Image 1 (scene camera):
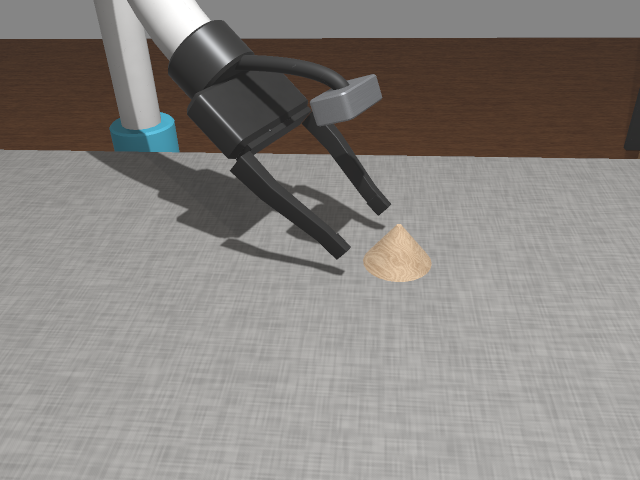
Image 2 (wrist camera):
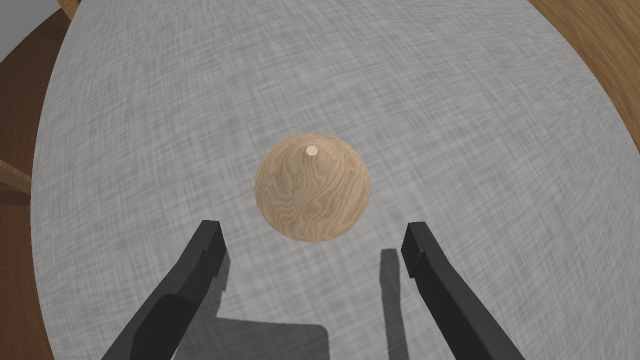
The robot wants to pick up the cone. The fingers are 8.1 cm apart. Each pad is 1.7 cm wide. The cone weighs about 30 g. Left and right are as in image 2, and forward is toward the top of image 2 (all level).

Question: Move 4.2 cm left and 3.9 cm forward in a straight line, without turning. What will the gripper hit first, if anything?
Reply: The cone
